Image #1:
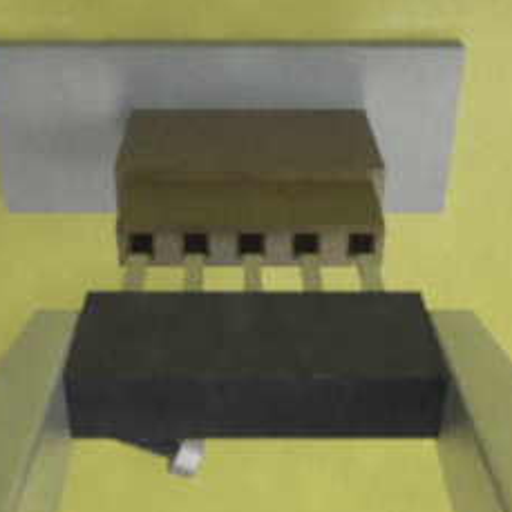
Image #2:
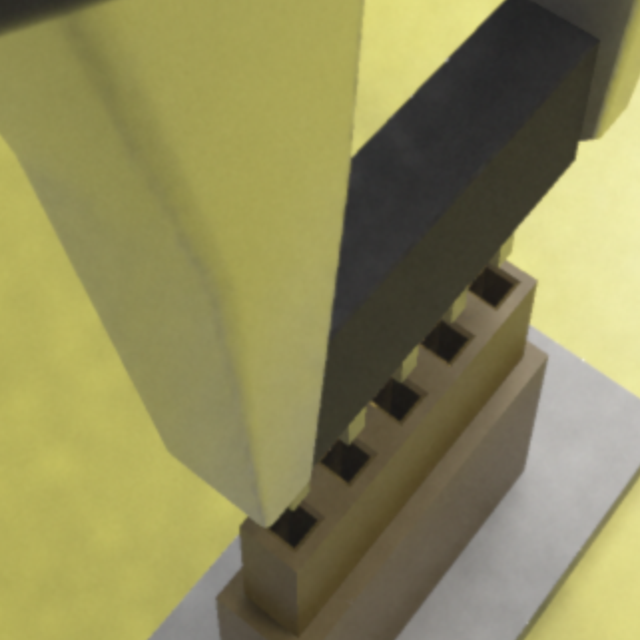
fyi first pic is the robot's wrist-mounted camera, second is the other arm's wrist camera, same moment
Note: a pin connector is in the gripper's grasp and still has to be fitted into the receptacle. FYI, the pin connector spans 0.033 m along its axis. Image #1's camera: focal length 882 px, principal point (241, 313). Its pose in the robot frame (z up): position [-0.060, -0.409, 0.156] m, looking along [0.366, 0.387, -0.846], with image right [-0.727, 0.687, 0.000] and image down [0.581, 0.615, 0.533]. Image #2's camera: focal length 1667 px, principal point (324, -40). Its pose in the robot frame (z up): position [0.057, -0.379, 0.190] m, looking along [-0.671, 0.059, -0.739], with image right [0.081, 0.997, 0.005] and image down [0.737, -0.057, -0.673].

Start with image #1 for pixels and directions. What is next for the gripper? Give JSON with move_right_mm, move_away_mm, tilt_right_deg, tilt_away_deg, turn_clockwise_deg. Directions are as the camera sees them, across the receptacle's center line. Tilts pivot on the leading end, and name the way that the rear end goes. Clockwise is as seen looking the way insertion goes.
{"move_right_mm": -0.2, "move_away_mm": 0.2, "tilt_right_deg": 0, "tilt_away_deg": 0, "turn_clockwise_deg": 0}
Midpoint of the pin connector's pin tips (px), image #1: (252, 262)
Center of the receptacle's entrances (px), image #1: (250, 246)
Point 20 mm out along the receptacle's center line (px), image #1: (251, 320)
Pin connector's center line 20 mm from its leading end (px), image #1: (254, 342)
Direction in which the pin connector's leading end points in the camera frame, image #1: [0.00, -0.53, 0.84]
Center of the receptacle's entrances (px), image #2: (396, 396)
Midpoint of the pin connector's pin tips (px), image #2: (398, 367)
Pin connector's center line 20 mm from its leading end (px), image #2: (407, 252)
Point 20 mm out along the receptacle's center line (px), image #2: (405, 287)
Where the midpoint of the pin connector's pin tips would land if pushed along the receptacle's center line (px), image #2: (396, 393)
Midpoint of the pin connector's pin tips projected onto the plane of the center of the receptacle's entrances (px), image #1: (251, 245)
